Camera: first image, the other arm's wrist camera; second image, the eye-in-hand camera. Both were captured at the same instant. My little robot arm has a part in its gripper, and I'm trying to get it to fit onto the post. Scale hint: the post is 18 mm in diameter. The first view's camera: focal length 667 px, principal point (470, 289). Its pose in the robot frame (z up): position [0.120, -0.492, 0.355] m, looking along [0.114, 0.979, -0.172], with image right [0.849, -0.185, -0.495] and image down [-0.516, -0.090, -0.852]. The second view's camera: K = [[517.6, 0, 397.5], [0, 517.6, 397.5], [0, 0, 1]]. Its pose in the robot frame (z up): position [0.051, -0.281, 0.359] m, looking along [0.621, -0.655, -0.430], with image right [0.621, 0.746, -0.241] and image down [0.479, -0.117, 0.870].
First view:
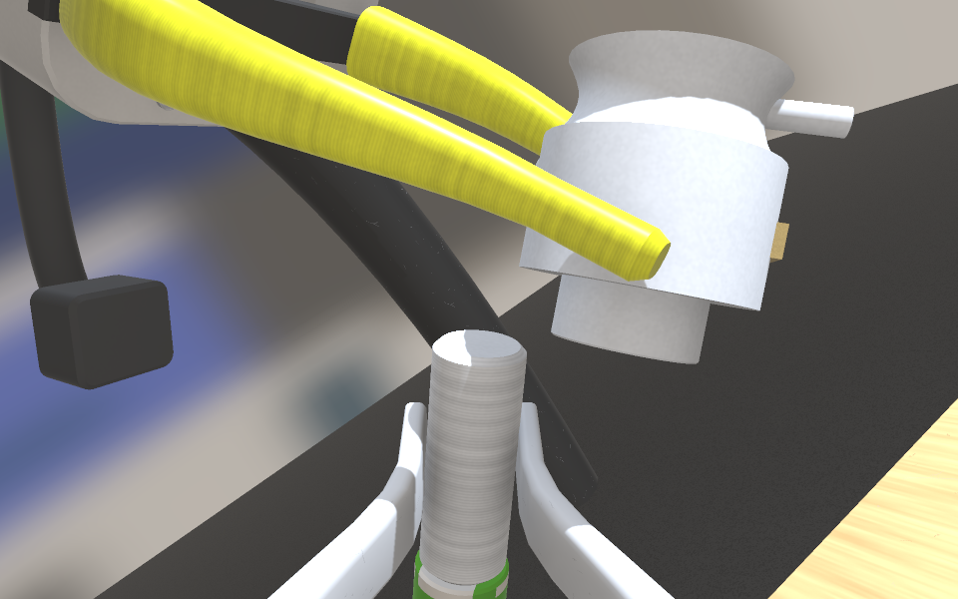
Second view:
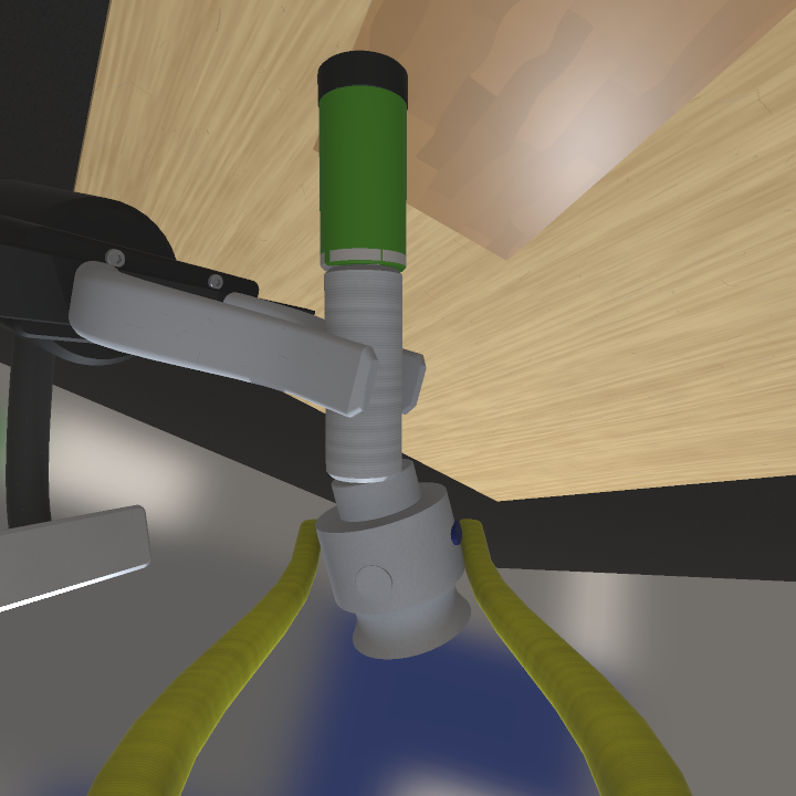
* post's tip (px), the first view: (480, 343)
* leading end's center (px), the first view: (622, 347)
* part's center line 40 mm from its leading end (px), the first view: (668, 112)
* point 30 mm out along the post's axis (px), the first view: (493, 183)
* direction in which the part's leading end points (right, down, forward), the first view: [-0.19, 0.98, 0.03]
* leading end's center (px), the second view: (372, 471)
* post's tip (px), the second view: (364, 474)
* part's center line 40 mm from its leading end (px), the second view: (406, 600)
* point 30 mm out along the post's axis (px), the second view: (364, 596)
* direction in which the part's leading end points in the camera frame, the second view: [-0.25, -0.97, -0.07]
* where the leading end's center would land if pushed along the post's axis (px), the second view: (372, 452)
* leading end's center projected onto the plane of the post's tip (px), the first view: (618, 378)

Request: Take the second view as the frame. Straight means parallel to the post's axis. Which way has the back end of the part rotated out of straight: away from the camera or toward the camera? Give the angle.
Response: Toward the camera, 2°

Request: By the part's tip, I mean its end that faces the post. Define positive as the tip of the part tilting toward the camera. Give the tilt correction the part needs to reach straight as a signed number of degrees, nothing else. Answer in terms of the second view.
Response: 2

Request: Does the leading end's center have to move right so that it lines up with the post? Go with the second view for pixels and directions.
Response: no

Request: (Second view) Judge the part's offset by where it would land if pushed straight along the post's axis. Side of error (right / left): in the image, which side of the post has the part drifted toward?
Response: Right

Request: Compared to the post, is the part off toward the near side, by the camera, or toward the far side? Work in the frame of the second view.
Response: Toward the far side, 26.9 mm.

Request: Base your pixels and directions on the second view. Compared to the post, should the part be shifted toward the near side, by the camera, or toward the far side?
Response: Toward the near side, 26.9 mm.

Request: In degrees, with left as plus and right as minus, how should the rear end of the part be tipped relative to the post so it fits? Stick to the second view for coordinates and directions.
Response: +15°

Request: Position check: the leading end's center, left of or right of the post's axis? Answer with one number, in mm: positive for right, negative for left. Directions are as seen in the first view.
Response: 25.1

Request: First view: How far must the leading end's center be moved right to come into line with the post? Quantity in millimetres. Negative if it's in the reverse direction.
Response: -25.1
